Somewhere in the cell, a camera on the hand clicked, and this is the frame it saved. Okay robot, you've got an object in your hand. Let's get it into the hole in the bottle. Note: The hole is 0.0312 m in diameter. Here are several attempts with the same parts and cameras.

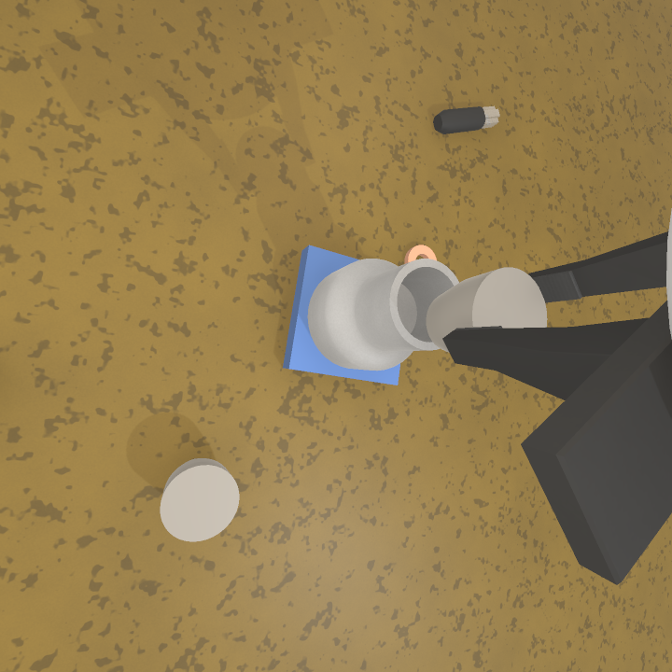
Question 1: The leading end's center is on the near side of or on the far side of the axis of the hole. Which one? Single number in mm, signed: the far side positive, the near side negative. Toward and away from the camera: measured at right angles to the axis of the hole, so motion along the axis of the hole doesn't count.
3.4
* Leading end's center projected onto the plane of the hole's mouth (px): (438, 323)
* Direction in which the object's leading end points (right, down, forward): [-0.38, 0.01, 0.92]

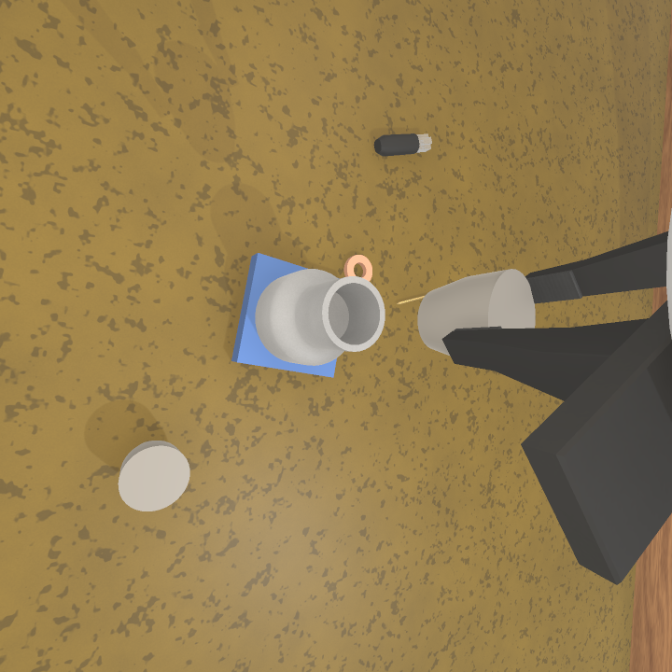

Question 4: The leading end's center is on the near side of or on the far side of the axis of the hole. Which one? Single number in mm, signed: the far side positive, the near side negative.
3.1
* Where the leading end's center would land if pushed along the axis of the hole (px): (361, 323)
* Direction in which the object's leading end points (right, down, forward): [-0.63, -0.03, 0.77]

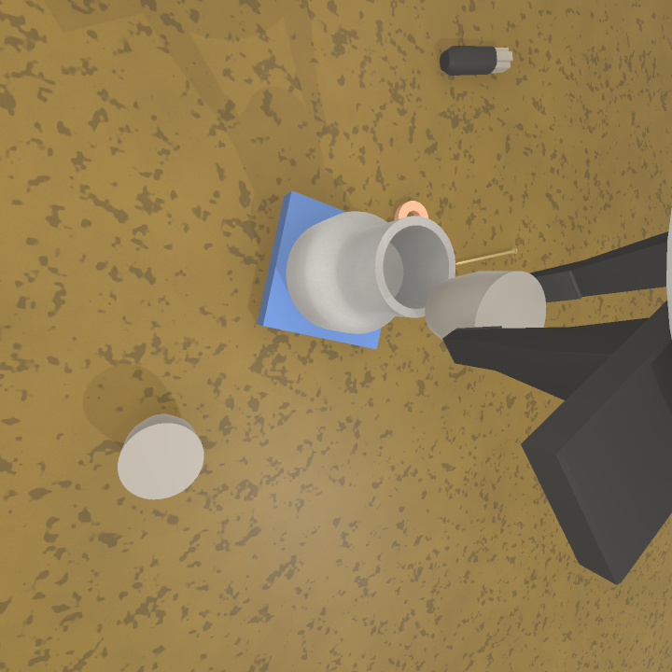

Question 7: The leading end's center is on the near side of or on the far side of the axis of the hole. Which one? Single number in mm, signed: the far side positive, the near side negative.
14.0
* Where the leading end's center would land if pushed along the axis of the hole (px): (445, 308)
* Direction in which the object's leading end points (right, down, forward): [-0.43, -0.22, 0.88]

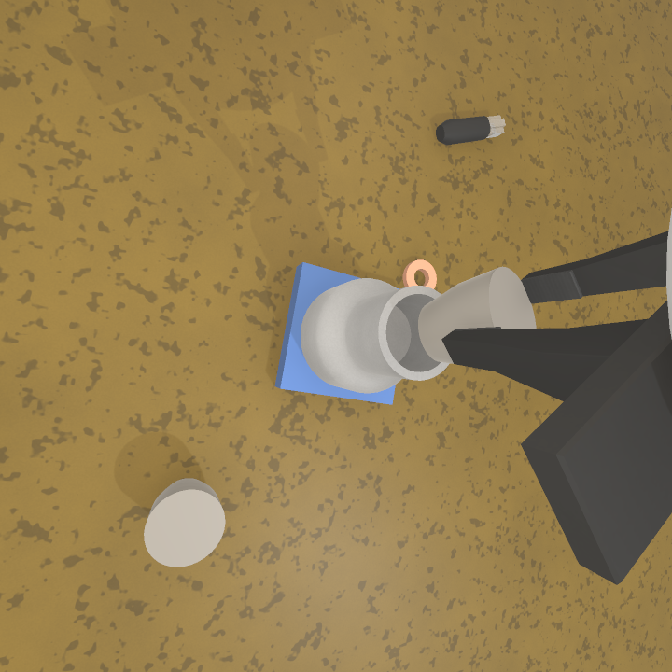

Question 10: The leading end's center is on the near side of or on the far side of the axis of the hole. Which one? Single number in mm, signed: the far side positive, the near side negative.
3.4
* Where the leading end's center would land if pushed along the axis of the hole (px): (427, 332)
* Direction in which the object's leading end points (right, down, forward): [-0.65, 0.18, 0.74]

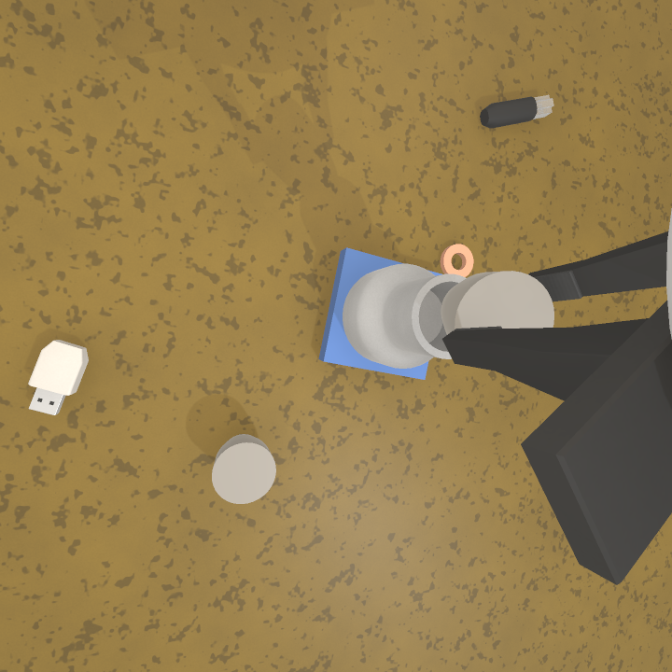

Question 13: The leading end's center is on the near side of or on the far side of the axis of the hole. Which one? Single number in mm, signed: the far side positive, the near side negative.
-1.6
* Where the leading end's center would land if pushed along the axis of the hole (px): (447, 310)
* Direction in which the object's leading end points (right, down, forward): [-0.03, -0.21, 0.98]

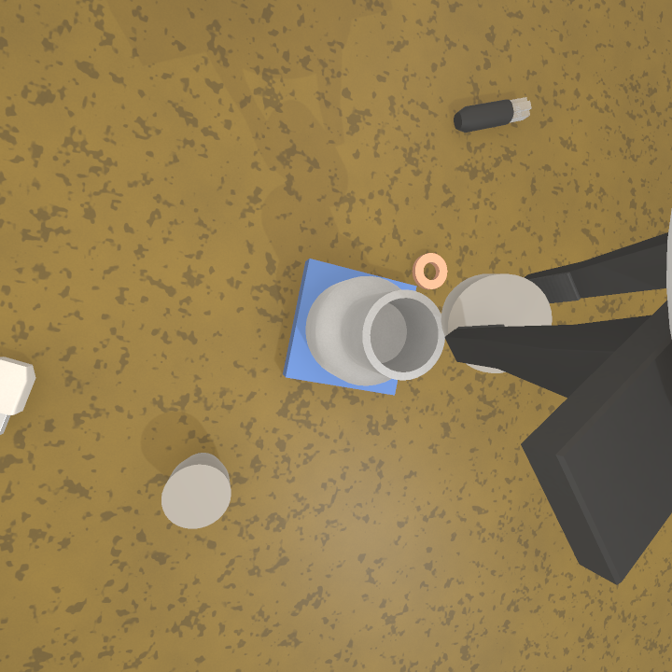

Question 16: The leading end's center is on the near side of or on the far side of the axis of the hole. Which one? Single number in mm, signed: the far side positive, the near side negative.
22.6
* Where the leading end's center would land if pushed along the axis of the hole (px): (453, 310)
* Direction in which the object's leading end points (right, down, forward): [0.06, -0.23, 0.97]

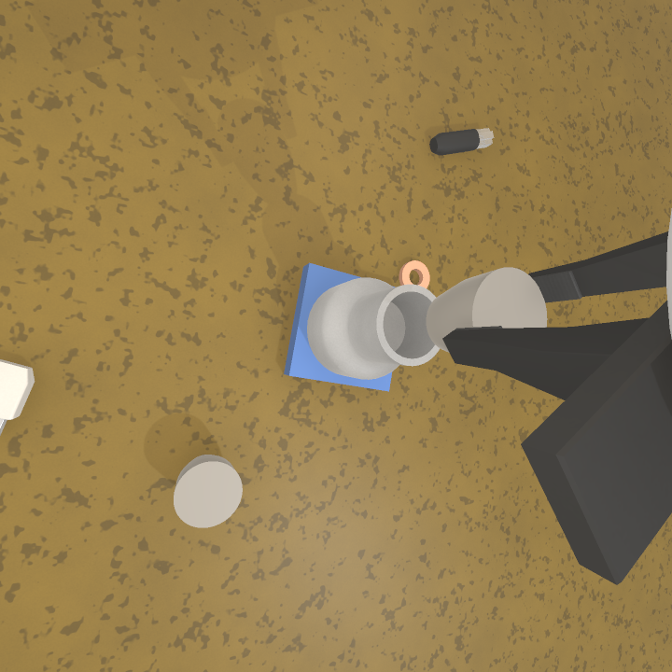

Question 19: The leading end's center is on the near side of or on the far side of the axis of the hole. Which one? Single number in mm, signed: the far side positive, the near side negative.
0.0
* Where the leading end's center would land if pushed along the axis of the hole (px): (412, 325)
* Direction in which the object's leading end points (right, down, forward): [-0.38, 0.01, 0.92]
